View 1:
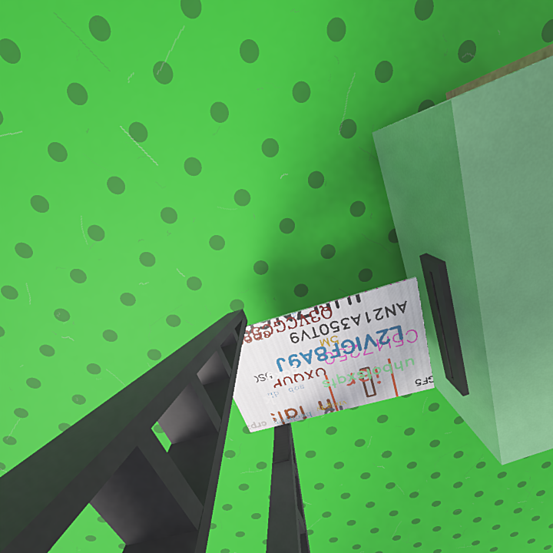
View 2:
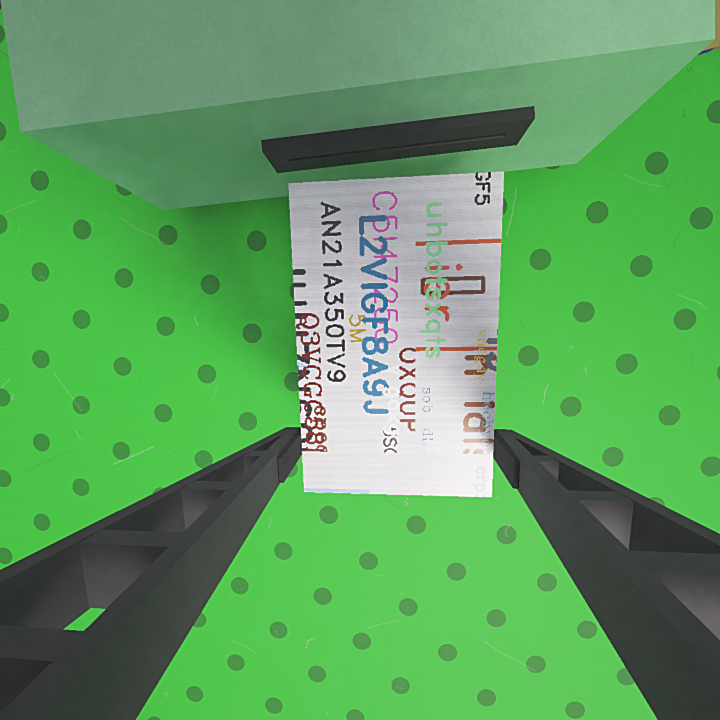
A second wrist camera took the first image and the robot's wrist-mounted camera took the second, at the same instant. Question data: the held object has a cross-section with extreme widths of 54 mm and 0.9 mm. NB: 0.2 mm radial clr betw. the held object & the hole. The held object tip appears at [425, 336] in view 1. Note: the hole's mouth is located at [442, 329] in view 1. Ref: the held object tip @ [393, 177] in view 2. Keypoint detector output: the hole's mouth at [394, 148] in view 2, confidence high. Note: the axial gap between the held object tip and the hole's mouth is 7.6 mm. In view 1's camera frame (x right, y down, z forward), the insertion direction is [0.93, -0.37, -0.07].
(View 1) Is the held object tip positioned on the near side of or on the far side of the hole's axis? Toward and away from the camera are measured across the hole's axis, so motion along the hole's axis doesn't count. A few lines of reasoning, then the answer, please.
View 1: tip at [425, 336], hole at [442, 329]
View 2: tip at [393, 177], hole at [394, 148]
Let g be the gap along the axis, d the offset away from view 1's camera, and s the offset downward in view 1
s ≈ 0.2 mm
In view 1 it looks 6.6 mm out along the axis: 0.94 g + 0.35 d = 6.6
In view 2 it looks -0.8 mm across the axis (right is positive): 0.63 d + 0.78 s = -0.8
Solving: g = 7.6 mm, d = -1.5 mm
=> Near side
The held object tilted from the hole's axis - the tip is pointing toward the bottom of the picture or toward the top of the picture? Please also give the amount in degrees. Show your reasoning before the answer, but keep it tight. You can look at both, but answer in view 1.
Tip at [425, 336]
50 mm back along its center line: [307, 367]
If it were straight, that would be at [310, 379]
The difference has a component of 12.0 px toward the top of the picture
At about 2.52 px/mm, that's 12.0 / 2.52 = 4.8 mm
Its rear end leans asin(4.8 / 50) = 6° that way, so its tip points toward the bottom of the picture
=> 6° down
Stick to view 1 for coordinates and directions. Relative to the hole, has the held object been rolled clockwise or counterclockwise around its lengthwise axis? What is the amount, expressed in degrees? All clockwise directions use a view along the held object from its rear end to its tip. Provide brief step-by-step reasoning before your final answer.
Across its tip, its midline runs from [416, 280] to [433, 384]
Matched to the hole, that would run from [417, 280] to [432, 383]
So it's rolled about 1° counterclockwise
=> 1° counterclockwise
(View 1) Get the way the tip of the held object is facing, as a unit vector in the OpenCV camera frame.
[0.95, -0.29, -0.11]
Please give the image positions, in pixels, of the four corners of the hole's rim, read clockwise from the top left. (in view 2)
[292, 159], [500, 134], [499, 137], [293, 161]
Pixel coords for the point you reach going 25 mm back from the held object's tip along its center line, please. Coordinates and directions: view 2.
[393, 279]
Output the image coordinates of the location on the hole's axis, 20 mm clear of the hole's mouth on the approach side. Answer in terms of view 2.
[400, 229]
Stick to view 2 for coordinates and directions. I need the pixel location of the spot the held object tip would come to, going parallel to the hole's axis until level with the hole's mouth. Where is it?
[390, 146]
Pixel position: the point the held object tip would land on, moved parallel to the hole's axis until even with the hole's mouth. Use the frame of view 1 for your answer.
[443, 329]
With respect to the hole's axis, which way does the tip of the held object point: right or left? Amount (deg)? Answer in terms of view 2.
4° right
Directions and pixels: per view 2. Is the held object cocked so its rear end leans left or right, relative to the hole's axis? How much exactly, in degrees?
4° left
